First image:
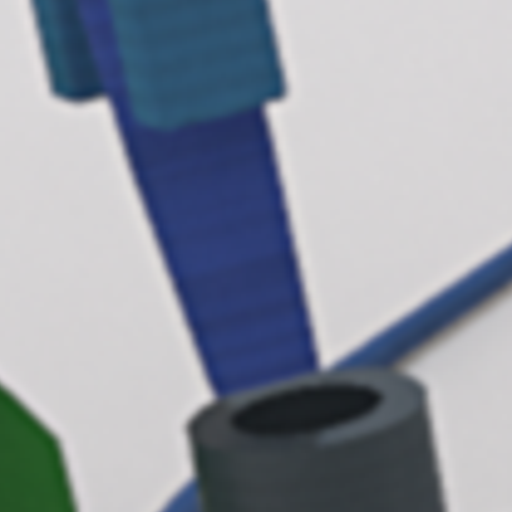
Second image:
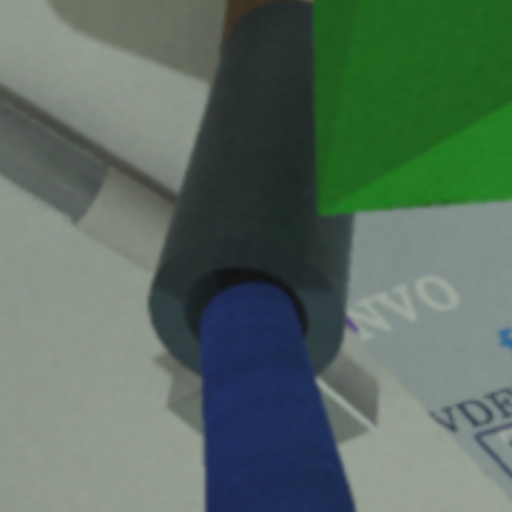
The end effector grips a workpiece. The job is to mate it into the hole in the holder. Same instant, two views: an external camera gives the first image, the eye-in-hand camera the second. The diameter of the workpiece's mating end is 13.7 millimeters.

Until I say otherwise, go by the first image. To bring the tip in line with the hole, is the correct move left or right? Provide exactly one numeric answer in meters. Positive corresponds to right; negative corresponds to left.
0.0031
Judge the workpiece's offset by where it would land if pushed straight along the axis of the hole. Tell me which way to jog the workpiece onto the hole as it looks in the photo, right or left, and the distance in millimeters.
Right, 3.1 millimeters
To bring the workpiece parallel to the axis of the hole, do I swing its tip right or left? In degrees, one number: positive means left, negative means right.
5.6
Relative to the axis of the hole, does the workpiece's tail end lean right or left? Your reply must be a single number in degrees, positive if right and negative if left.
-5.6
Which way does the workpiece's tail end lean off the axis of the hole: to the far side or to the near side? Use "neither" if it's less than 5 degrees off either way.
Far side
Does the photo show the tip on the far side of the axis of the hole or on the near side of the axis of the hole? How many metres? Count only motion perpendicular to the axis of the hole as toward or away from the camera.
0.0002 m to the near side
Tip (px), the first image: (267,383)
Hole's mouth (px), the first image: (306,409)
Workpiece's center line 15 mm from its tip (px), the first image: (223,229)
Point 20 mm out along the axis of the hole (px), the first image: (270,209)
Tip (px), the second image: (247,320)
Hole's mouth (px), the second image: (245,316)
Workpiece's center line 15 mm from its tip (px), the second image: (268,446)
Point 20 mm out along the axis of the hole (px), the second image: (212,485)
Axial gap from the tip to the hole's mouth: 0.0033 m
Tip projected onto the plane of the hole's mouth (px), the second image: (252,297)
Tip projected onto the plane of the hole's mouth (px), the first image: (273,415)
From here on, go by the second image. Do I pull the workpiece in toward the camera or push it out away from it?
Push it out away from the camera, 3.1 mm.
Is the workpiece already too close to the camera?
Yes
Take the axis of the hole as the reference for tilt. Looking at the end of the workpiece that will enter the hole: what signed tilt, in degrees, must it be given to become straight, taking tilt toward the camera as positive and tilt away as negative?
3.1°
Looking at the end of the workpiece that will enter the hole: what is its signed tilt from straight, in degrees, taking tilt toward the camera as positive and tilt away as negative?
-3.1°
